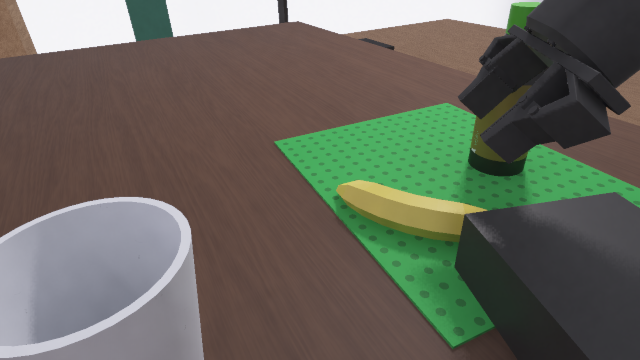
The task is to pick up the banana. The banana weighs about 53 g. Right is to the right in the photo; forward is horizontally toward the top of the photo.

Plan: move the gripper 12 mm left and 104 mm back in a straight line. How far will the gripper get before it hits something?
All the way
